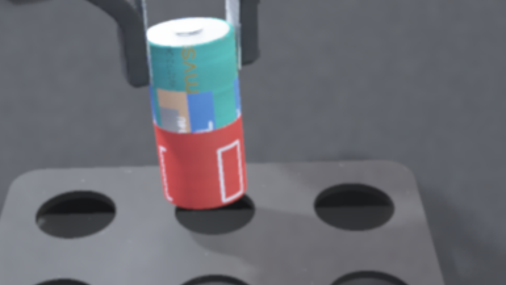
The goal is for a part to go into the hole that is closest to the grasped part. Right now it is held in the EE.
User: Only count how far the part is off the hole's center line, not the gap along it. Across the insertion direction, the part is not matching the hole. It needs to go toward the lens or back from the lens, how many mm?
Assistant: Back from the lens, 5.7 mm.
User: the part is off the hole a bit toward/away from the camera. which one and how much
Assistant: toward, 5.7 mm
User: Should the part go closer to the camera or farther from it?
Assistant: Farther
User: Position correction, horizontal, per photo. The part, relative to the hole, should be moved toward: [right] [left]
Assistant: Right
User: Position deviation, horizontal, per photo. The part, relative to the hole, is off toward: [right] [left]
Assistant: Left
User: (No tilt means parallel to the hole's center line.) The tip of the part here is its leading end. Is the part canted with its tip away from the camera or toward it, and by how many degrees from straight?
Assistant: Tip toward the camera, 8°
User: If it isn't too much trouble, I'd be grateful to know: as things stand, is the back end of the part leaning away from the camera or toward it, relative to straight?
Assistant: Away
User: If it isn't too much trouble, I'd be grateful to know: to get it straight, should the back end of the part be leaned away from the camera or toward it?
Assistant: Toward
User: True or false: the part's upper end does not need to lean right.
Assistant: false
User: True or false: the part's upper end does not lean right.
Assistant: true
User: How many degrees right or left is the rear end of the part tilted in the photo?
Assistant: 2° left.
